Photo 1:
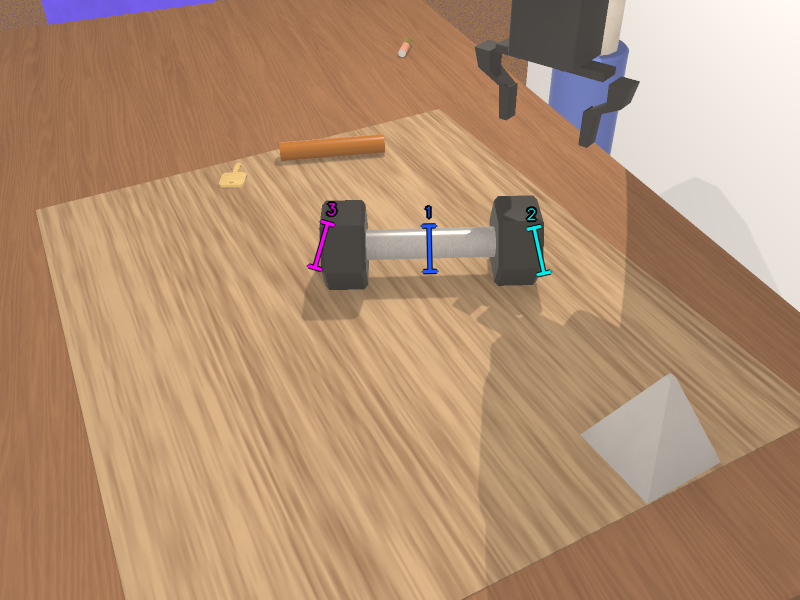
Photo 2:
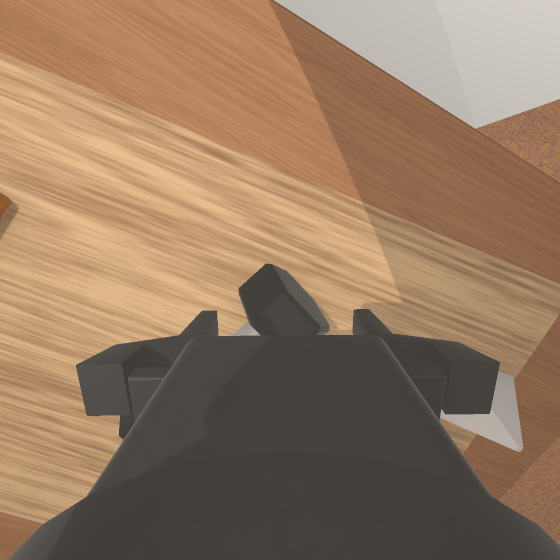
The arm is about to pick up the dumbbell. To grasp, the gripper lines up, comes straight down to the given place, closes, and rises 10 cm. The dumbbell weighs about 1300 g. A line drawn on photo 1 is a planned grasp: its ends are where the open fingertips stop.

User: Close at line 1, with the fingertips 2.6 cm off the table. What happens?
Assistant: It's held firmly, and lifts cleanly.
